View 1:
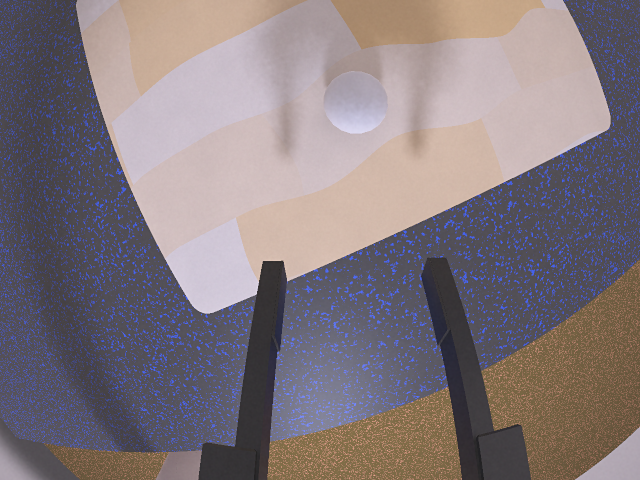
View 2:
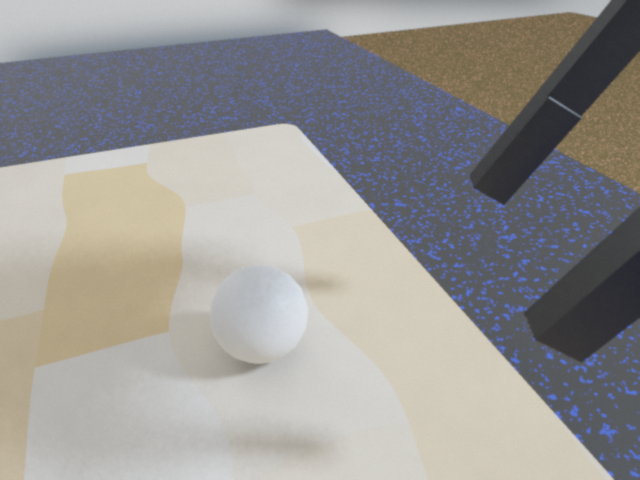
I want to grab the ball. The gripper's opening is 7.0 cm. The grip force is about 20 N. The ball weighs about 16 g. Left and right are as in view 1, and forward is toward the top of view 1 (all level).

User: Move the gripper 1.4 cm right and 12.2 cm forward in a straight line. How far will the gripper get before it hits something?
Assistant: All the way
